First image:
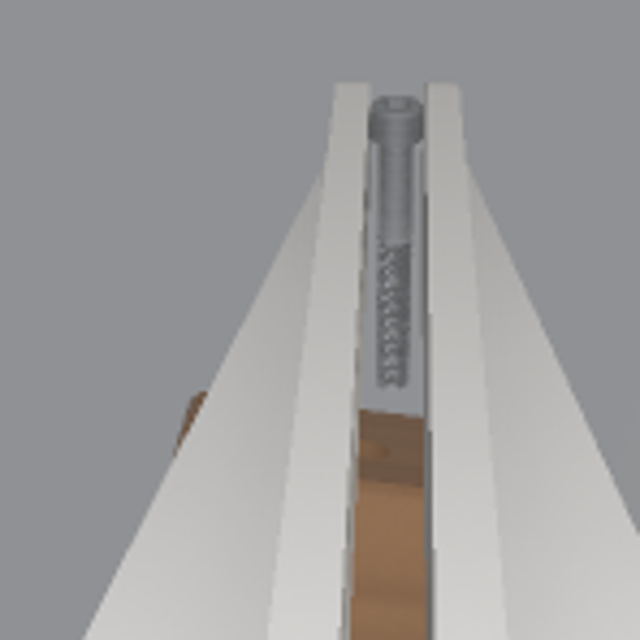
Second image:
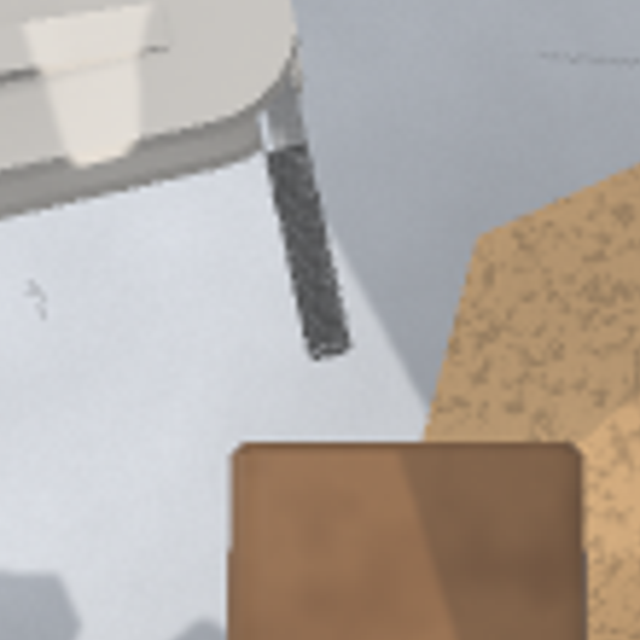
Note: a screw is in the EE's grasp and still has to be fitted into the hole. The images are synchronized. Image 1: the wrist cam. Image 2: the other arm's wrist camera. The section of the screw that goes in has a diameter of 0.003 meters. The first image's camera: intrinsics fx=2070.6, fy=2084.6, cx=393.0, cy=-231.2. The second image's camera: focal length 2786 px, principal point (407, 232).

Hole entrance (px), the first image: (366, 449)
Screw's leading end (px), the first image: (392, 382)
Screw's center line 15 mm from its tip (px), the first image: (395, 219)
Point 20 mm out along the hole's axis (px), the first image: (394, 221)
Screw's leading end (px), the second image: (330, 352)
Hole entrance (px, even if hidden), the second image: (381, 466)
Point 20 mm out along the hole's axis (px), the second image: (381, 151)
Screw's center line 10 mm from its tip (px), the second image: (297, 202)
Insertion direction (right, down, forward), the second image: [0.00, 0.99, -0.16]
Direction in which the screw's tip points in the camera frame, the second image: [0.22, 0.94, -0.26]
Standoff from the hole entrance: 7.0 mm
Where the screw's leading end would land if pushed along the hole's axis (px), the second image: (330, 464)
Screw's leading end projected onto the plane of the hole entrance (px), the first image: (382, 463)
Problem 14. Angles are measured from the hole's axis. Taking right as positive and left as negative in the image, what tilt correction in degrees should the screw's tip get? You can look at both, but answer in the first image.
-5.6°
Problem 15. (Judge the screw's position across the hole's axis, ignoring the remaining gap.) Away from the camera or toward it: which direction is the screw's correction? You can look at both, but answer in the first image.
Away from the camera.
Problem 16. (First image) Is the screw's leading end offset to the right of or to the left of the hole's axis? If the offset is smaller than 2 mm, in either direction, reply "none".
none
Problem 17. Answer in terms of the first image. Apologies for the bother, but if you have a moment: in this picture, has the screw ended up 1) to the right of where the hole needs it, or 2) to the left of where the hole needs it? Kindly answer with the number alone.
1
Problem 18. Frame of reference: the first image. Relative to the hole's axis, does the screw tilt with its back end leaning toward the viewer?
Yes
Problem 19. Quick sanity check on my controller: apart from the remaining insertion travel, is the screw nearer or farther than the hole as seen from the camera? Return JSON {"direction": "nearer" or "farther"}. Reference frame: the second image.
{"direction": "nearer"}
